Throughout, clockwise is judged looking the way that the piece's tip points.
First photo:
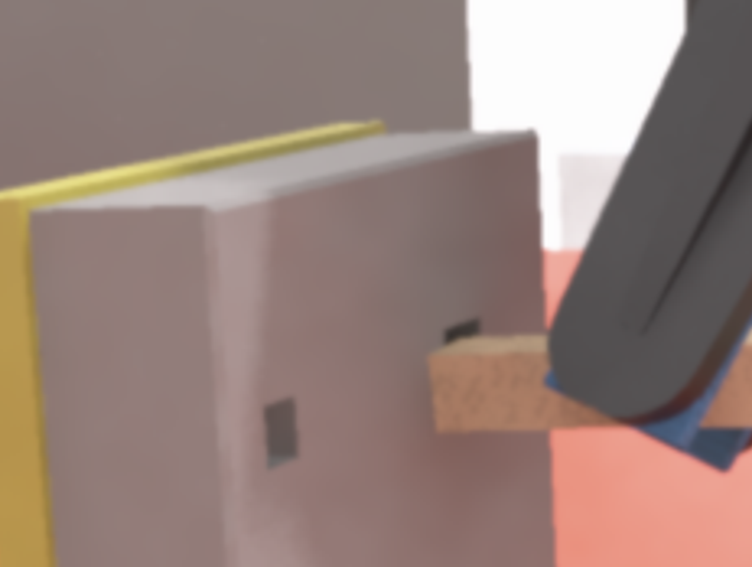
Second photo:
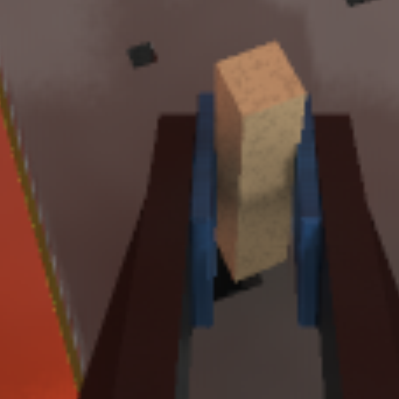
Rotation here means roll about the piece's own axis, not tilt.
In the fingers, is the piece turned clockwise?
No
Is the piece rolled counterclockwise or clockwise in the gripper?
Counterclockwise
